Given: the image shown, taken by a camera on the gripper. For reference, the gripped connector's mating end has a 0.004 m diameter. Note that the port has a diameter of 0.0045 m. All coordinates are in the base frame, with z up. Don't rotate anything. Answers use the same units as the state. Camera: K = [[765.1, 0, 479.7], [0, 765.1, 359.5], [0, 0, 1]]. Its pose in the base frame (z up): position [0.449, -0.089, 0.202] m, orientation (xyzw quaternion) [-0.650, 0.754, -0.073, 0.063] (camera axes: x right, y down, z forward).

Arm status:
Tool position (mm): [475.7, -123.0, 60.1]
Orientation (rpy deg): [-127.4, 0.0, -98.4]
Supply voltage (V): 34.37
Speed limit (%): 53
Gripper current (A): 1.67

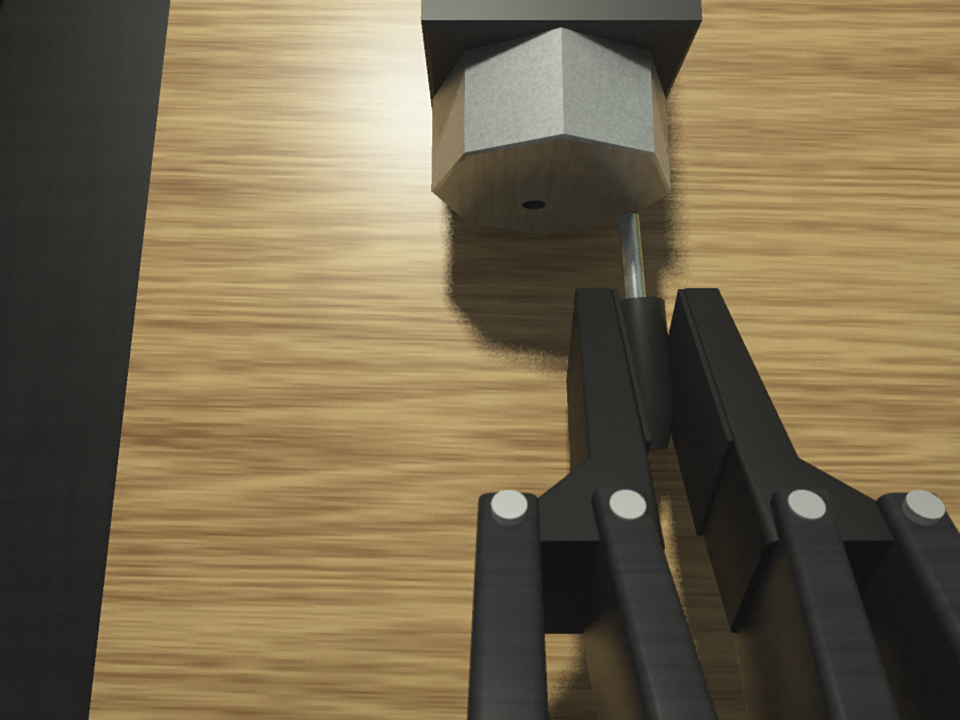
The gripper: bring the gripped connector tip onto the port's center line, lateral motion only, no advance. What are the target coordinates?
[478.4, -104.9, 60.8]
